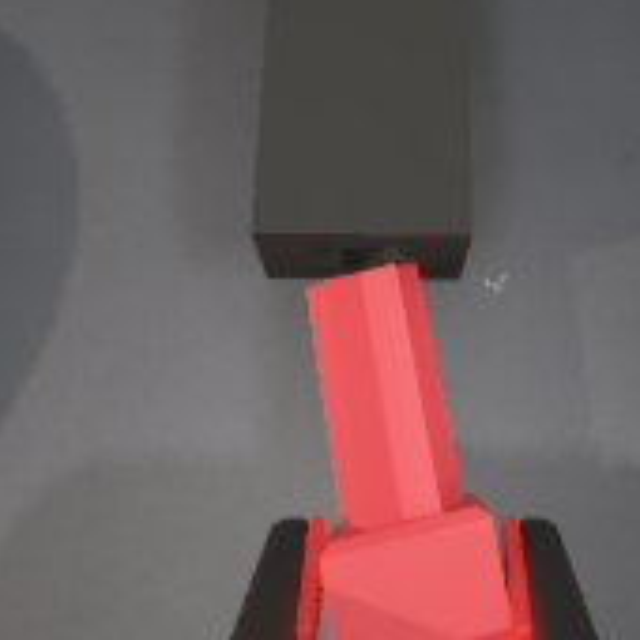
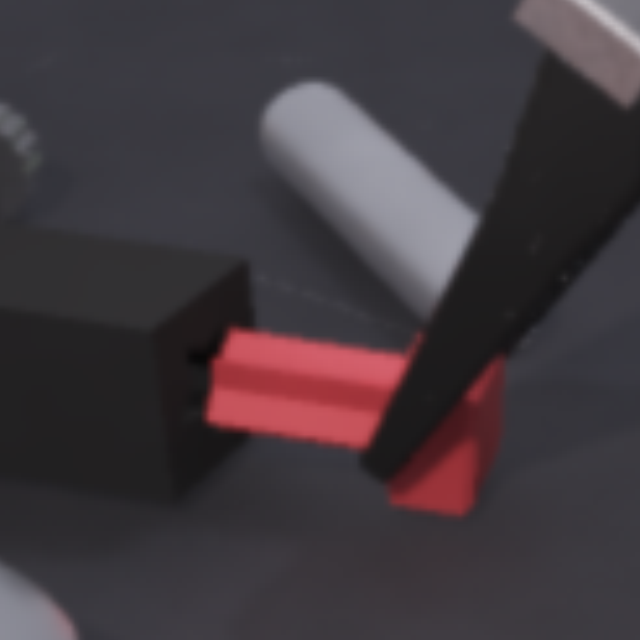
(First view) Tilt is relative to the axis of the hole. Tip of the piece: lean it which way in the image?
Right
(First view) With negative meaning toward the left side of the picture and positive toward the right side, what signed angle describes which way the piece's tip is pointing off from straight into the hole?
-12°
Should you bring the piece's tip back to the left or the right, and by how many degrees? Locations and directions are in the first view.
The right, 12°
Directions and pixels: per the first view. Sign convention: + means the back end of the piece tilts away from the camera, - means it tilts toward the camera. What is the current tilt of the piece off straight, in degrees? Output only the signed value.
+7
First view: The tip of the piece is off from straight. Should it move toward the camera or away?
away
